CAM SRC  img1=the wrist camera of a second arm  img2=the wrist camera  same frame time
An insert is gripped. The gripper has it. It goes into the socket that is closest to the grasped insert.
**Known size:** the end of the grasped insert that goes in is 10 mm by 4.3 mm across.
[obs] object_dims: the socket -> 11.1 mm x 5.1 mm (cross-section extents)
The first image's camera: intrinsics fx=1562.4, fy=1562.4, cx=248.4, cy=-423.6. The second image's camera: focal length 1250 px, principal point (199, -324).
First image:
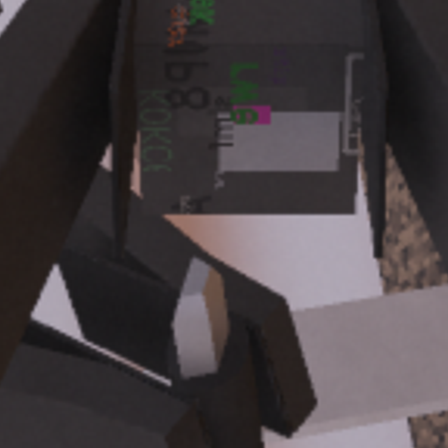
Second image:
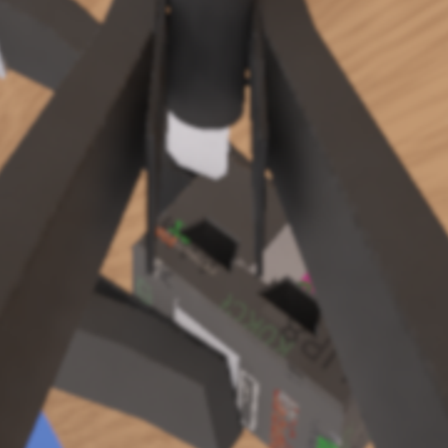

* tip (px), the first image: (196, 278)
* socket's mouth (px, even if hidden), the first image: (224, 147)
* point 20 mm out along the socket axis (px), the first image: (225, 256)
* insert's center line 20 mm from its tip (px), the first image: (213, 380)
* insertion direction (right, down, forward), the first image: [0.00, -0.87, -0.49]
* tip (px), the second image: (201, 165)
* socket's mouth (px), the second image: (213, 239)
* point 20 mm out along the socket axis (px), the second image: (216, 166)
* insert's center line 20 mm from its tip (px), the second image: (207, 70)
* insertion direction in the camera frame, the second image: [-0.02, 0.84, 0.54]
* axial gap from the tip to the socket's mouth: 24 mm
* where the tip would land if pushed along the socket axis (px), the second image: (199, 256)
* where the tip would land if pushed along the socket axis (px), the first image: (193, 147)
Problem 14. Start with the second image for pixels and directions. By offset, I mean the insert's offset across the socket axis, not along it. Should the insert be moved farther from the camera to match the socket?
Yes
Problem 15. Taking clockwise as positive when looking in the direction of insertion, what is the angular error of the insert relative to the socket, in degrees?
-14°
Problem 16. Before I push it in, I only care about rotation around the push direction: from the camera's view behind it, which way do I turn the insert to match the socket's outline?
Clockwise
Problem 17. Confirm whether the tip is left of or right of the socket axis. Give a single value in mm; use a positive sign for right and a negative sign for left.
-2
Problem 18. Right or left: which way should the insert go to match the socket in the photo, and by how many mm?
Right, 2 mm
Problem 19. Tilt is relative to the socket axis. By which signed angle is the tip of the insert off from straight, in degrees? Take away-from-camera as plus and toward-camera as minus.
-6°
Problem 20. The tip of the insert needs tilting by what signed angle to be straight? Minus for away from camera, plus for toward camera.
-6°
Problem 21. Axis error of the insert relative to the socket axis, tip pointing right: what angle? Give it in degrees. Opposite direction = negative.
-1
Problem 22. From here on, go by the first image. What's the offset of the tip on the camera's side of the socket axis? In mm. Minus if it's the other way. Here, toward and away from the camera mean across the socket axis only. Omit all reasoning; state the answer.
0
